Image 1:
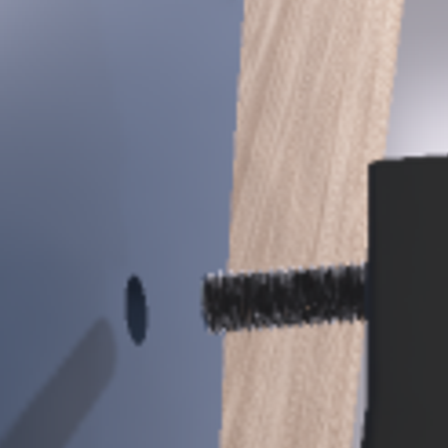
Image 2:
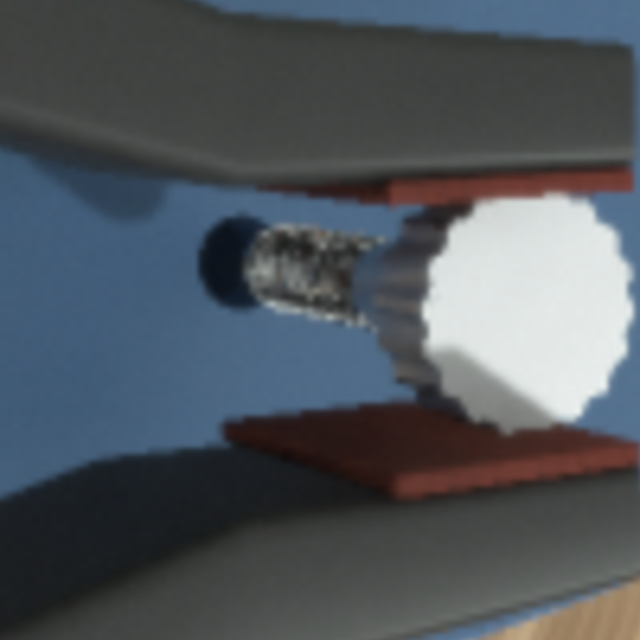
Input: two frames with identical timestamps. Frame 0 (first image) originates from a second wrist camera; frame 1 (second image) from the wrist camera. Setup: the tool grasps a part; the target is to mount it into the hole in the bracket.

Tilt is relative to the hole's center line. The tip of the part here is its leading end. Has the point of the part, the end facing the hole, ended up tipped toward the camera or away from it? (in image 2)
Toward the camera
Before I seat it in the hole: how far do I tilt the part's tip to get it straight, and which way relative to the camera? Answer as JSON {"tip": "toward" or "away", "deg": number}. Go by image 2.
{"tip": "away", "deg": 2}
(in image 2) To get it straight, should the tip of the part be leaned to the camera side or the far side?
Lean it 2° to the far side.
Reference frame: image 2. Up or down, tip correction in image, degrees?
Down 2°
